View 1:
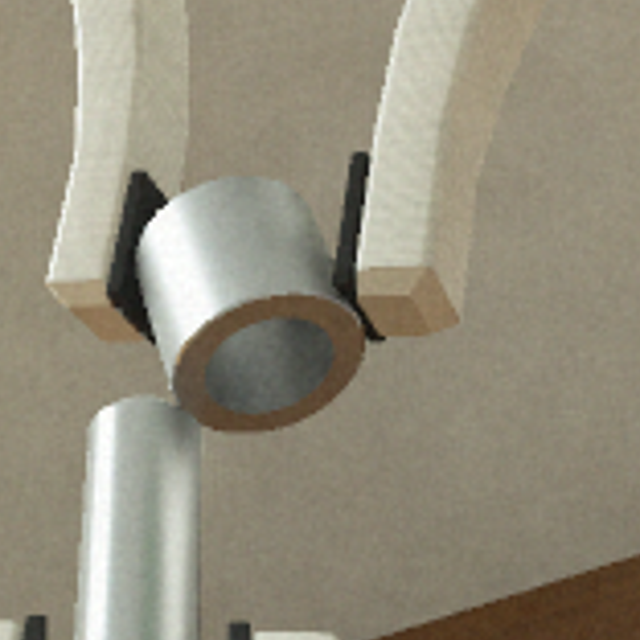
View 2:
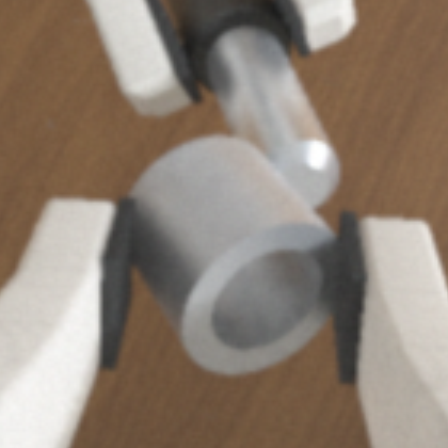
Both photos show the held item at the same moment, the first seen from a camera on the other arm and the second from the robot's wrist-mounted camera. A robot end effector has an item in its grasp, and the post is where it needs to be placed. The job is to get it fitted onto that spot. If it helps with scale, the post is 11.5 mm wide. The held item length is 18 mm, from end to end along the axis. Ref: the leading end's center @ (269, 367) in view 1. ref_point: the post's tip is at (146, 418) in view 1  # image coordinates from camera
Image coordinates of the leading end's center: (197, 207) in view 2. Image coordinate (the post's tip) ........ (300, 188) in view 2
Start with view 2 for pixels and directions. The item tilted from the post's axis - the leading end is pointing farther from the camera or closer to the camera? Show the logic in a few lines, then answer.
Leading end at (197, 207)
10 mm back along its center line: (235, 256)
If it were straight, that would be at (213, 261)
The difference has a component of 5.7 px farther from the camera
At about 6.74 px/mm, that's 5.7 / 6.74 = 0.8 mm
Its tail end leans asin(0.8 / 10) = 5° that way, so its leading end points closer to the camera
Final answer: closer
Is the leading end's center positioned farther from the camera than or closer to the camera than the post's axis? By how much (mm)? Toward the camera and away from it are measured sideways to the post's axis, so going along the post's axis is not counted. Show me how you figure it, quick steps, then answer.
View 2: leading end at (197, 207), post at (300, 188)
View 1: leading end at (269, 367), post at (146, 418)
Let g be the gap along the axis, d the offset away from view 2's camera, and s the offset to the right in view 2
s ≈ -12.5 mm
In view 2 it looks -2.8 mm out along the axis: 0.64 g + 0.77 d + 0.05 s = -2.8
In view 1 it looks 5.6 mm out along the axis: 0.8 g - 0.6 d - 0.04 s = 5.6
Solving: g = 2.6 mm, d = -5.0 mm
Final answer: closer, 5.0 mm
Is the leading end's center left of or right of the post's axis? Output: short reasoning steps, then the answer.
Leading end at (197, 207), post at (300, 188)
Gap along the axis ≈ 2.6 mm
Pushed straight on, it lands at (193, 194)
Its miss has a component of 101.8 px left
Scale that way ≈ 8.13 px/mm
Offset = 101.8 / 8.13 = 12.5 mm
Final answer: left
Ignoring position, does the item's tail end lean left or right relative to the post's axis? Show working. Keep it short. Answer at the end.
Leading end at (197, 207)
10 mm back along its center line: (235, 256)
If it were straight, that would be at (213, 261)
The difference has a component of 21.4 px right
At about 8.92 px/mm, that's 21.4 / 8.92 = 2.4 mm
Its tail end leans asin(2.4 / 10) = 14° that way, so its leading end points left
Final answer: right
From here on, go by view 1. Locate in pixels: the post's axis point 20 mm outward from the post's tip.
(151, 272)
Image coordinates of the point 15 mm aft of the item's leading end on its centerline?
(232, 268)
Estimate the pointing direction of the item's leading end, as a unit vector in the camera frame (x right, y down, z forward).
[0.22, 0.74, -0.64]
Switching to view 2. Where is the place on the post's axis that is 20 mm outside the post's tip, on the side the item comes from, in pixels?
(346, 296)
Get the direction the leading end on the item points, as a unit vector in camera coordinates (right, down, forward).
[-0.46, -0.46, 0.76]
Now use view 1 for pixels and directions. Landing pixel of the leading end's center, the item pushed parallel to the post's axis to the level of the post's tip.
(270, 387)
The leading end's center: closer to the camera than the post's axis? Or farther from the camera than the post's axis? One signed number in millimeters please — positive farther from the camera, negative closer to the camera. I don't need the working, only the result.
-5.2
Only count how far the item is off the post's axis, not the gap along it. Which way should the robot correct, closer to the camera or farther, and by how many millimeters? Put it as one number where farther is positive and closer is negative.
+5.2 mm
